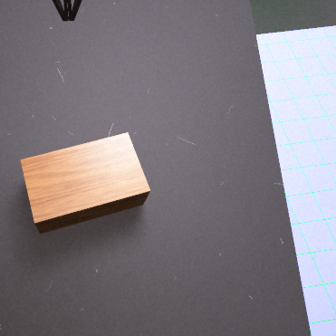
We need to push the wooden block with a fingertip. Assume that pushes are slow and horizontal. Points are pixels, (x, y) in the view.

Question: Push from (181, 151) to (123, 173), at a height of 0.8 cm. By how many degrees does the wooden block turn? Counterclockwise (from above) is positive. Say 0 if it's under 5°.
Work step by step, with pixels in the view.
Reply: In the view, it goes mostly left.
The center of mass is at (84, 183).
The push's line passes through the center of mass.
Pushing left, through the center of mass, slides it with almost no turn.
Answer: 0
